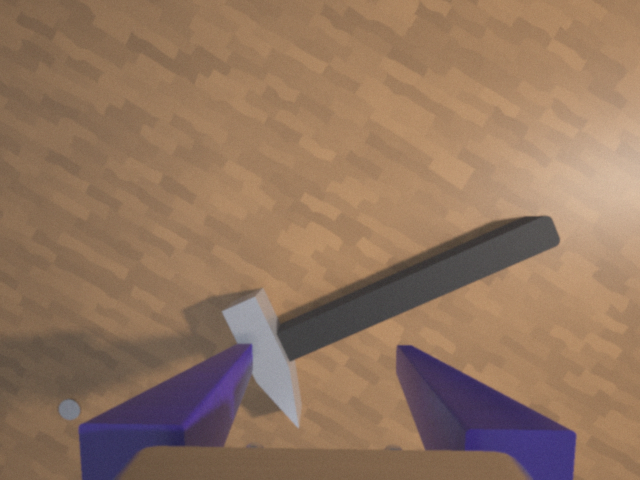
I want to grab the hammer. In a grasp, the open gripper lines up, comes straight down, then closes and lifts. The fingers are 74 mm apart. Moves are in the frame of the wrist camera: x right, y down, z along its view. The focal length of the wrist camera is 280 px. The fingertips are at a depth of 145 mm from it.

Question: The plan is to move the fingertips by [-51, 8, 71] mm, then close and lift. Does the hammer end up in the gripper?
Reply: No

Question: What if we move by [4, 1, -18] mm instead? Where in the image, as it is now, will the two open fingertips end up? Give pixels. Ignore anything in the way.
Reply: [252, 374] and [415, 376]

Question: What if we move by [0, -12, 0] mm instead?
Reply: [252, 334] and [396, 335]

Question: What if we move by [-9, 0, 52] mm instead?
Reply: [257, 326] and [363, 327]
